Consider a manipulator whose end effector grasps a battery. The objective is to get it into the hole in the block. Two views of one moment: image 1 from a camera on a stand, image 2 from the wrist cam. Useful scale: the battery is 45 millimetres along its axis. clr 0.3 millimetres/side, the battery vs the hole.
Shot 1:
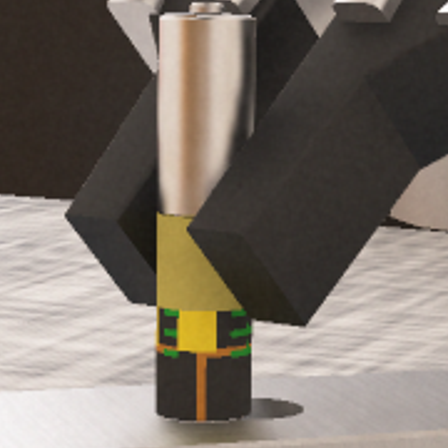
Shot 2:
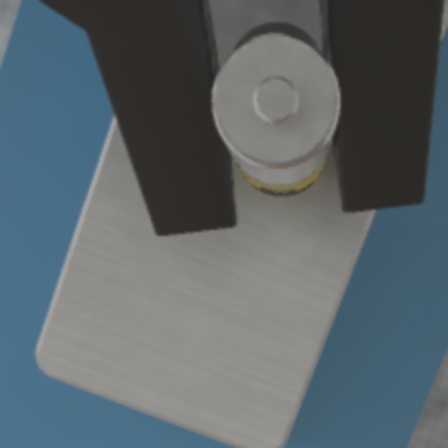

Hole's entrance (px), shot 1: (254, 408)
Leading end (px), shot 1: (203, 414)
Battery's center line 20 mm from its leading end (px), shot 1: (205, 234)
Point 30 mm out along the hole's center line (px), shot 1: (260, 143)
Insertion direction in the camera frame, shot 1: [-0.03, 0.99, 0.13]
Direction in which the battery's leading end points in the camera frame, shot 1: [-0.02, 1.00, 0.08]
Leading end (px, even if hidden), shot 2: (281, 148)
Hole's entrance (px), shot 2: (277, 75)
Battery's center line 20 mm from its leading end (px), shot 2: (279, 130)
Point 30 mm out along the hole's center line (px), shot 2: (285, 35)
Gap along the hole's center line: 0 mm
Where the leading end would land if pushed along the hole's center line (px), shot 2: (281, 148)
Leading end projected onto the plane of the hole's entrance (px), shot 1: (203, 418)
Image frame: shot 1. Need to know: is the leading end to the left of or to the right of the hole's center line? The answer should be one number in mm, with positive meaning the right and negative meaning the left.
-6
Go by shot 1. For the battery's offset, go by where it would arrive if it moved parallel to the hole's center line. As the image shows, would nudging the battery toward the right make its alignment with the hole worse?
No
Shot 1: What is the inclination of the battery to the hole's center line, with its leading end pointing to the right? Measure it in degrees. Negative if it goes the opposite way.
+1
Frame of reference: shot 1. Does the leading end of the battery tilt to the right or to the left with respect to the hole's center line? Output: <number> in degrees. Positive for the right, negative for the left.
+1
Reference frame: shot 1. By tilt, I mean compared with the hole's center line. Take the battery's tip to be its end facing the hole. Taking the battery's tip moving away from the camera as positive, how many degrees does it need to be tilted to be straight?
2°
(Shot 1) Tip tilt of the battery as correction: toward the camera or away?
As correction, the tip should be tilted 2° away from the camera.
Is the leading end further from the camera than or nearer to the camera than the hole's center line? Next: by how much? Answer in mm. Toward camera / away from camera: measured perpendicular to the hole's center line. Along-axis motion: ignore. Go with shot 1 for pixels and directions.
5 mm nearer
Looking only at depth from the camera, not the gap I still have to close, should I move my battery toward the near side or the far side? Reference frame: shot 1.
Toward the far side.
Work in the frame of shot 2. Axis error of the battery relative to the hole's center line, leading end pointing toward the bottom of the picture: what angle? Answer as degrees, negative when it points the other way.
+1
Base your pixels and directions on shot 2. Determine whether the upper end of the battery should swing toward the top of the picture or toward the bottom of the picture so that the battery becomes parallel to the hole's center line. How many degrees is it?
1 degree down
